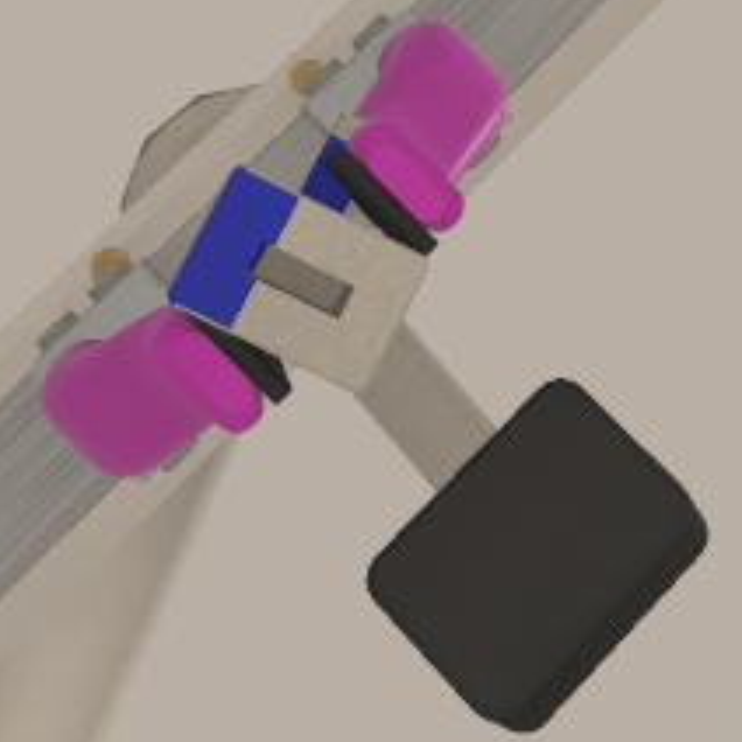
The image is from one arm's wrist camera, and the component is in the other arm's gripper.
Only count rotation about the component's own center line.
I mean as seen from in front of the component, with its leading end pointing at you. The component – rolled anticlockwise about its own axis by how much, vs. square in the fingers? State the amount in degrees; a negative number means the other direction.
18.4
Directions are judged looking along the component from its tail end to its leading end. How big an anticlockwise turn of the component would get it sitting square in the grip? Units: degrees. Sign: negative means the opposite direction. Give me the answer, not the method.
18.4
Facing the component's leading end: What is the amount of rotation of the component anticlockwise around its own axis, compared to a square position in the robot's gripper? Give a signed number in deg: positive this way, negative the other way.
18.4
